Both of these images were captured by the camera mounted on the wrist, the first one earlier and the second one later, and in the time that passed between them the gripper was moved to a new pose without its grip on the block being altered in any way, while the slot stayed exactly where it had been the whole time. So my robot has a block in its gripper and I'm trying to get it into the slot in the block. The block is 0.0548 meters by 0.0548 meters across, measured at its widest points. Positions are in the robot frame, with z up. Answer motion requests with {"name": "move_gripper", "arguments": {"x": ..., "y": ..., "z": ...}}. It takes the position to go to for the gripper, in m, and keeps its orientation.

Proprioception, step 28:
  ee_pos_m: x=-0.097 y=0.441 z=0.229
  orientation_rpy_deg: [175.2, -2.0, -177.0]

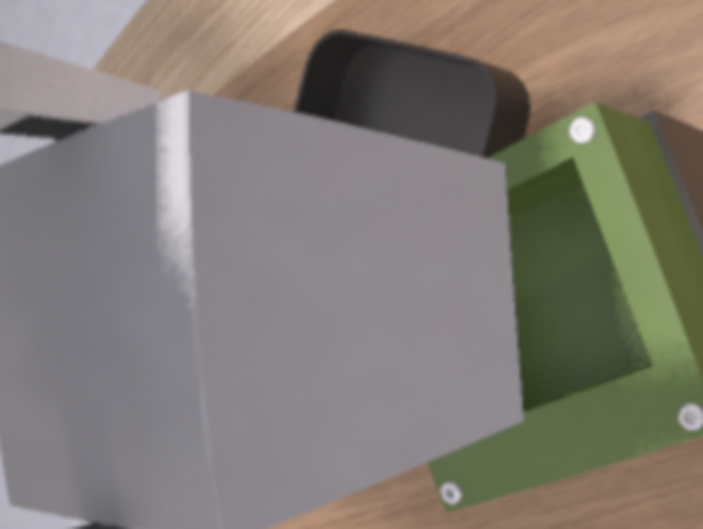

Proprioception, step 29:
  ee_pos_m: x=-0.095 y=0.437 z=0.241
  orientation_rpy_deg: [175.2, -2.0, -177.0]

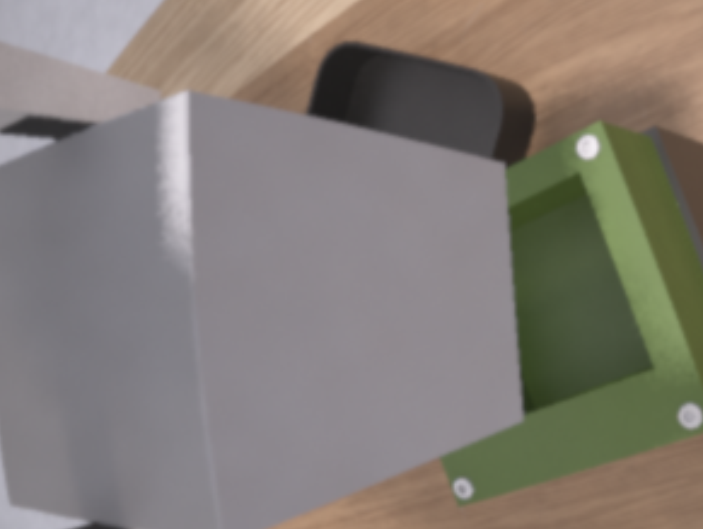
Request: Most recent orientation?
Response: [175.2, -2.0, -177.0]

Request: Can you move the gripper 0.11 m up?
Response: {"name": "move_gripper", "arguments": {"x": -0.095, "y": 0.437, "z": 0.351}}
